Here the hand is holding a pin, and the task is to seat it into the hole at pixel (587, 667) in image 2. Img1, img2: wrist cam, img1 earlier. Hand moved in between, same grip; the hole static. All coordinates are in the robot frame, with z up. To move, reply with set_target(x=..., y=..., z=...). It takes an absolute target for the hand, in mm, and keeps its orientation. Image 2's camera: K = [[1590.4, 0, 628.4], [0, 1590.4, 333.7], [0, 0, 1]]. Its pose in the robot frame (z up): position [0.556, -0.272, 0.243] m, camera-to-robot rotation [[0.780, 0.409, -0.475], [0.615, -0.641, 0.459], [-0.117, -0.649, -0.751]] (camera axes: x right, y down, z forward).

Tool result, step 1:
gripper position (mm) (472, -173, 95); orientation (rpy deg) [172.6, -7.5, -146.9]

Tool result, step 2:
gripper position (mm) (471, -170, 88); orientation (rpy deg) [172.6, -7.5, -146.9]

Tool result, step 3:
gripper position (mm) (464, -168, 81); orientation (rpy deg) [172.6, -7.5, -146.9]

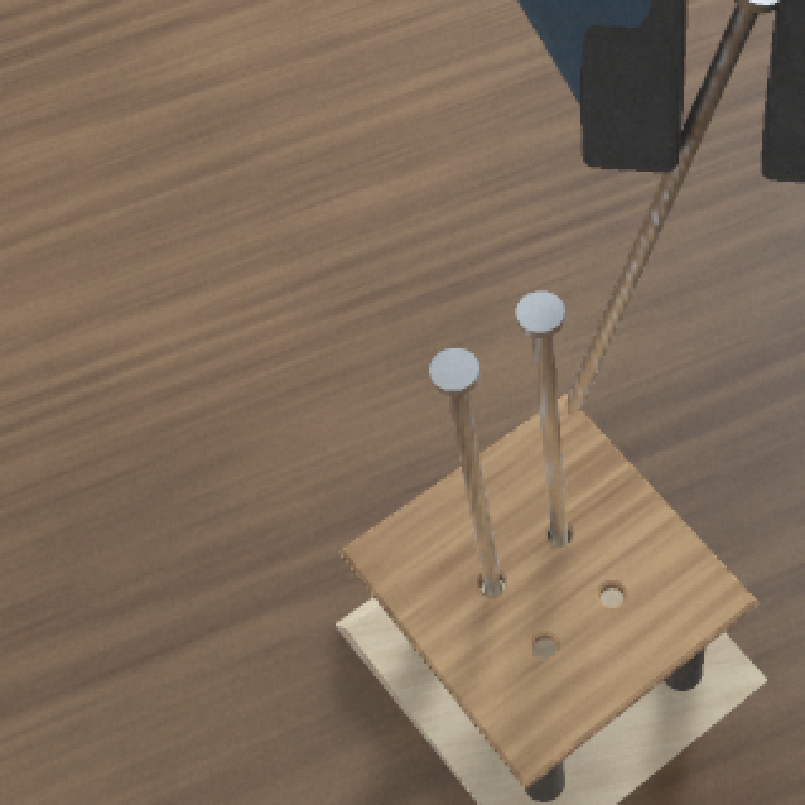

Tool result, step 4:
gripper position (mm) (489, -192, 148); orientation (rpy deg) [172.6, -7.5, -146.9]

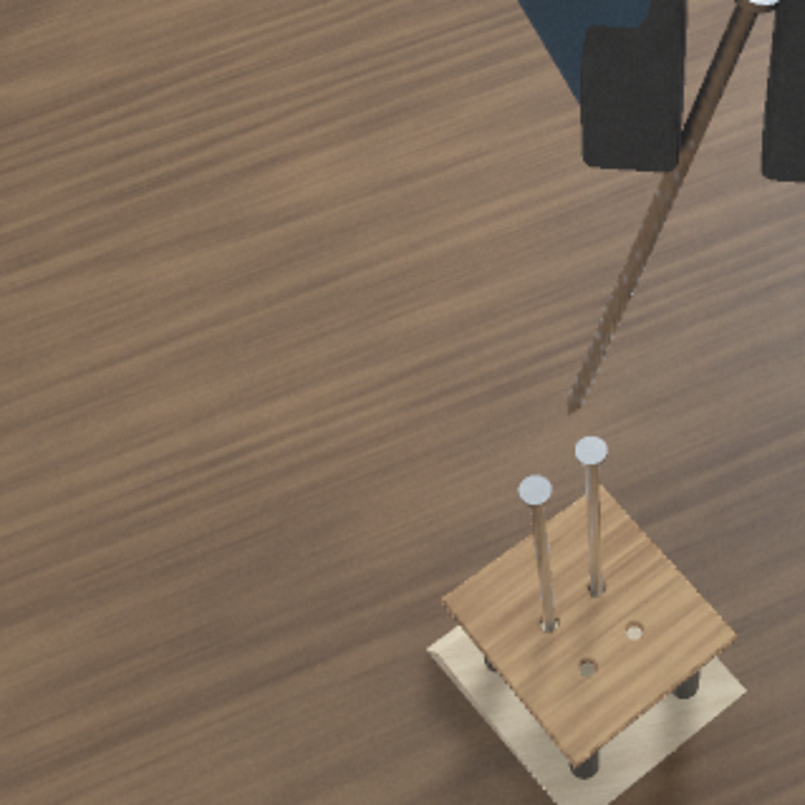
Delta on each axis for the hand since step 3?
(25, -24, 67)

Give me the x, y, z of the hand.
(489, -192, 148)

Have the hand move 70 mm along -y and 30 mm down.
set_target(x=489, y=-262, z=118)
